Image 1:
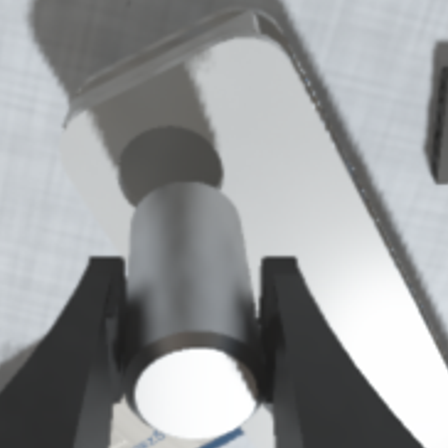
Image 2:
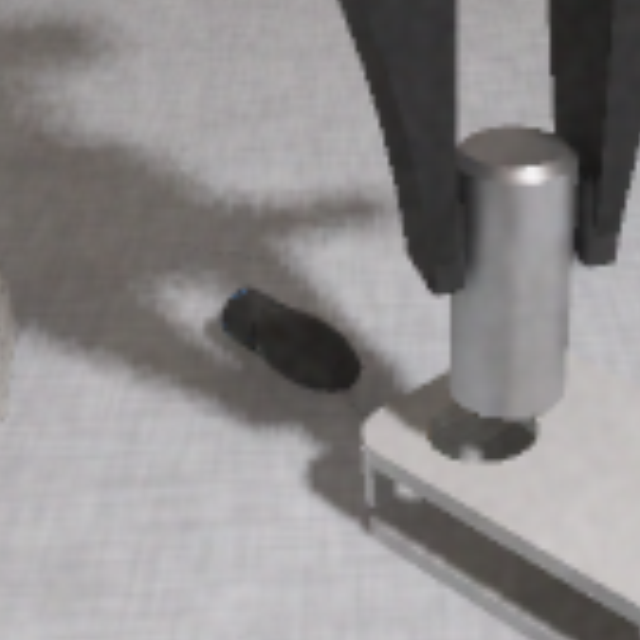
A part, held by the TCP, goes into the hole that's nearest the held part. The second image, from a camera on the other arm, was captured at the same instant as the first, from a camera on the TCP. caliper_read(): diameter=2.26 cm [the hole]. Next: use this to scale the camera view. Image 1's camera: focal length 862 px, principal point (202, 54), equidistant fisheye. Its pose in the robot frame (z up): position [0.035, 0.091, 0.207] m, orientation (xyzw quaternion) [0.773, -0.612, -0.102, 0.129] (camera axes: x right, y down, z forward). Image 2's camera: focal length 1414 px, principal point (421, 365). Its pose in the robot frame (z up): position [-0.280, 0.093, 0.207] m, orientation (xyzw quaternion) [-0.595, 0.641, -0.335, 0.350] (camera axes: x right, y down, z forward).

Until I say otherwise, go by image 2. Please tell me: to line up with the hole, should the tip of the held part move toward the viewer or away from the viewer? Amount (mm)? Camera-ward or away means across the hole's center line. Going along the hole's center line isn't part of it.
4.6 mm away

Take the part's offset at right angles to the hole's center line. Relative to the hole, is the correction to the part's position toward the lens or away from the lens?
Away from the lens

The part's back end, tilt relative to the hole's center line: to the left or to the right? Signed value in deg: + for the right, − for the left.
3

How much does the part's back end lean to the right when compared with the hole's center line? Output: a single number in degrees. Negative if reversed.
3

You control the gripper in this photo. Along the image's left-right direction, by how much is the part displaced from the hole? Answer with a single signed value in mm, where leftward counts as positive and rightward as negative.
-5.0 mm

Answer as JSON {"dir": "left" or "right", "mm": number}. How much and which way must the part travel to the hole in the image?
{"dir": "left", "mm": 5.0}
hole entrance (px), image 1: (170, 174)
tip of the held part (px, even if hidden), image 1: (185, 225)
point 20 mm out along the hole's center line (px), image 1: (166, 222)
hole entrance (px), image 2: (482, 430)
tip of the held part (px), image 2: (506, 395)
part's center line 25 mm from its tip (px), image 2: (510, 281)
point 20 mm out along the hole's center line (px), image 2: (479, 344)
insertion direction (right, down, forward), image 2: [0.05, 0.85, 0.53]
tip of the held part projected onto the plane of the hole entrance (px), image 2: (507, 442)
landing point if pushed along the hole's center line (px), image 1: (186, 199)

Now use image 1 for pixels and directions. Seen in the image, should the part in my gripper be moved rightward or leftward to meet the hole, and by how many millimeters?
Leftward, 3.7 mm

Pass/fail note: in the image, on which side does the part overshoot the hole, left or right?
Right
